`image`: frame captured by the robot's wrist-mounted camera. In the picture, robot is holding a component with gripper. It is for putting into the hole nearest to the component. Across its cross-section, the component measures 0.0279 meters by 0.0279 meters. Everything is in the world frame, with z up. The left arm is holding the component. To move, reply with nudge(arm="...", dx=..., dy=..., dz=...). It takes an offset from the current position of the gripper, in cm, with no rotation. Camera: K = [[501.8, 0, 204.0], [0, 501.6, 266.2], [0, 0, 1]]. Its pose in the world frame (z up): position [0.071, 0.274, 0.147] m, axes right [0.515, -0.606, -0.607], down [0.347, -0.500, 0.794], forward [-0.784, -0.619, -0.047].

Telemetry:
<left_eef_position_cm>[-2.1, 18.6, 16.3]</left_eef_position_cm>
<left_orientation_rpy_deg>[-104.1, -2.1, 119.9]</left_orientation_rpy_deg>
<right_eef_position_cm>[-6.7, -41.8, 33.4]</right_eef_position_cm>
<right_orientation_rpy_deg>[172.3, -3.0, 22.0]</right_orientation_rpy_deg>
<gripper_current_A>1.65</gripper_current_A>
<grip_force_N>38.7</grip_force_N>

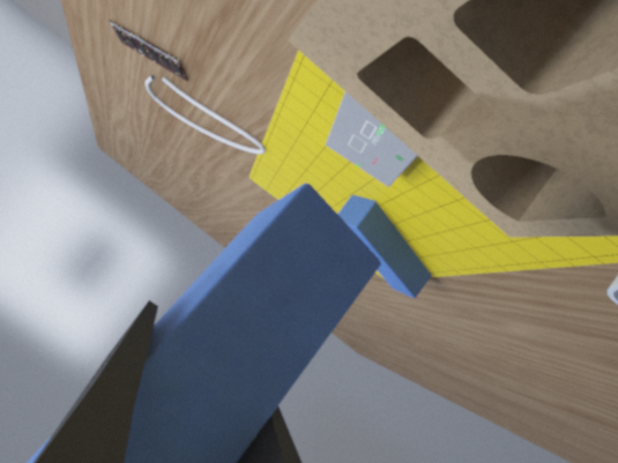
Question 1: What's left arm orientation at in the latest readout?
[-104.1, -2.1, 119.9]
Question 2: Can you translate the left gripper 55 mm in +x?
nudge(arm="left", dx=5.5, dy=0.0, dz=0.0)
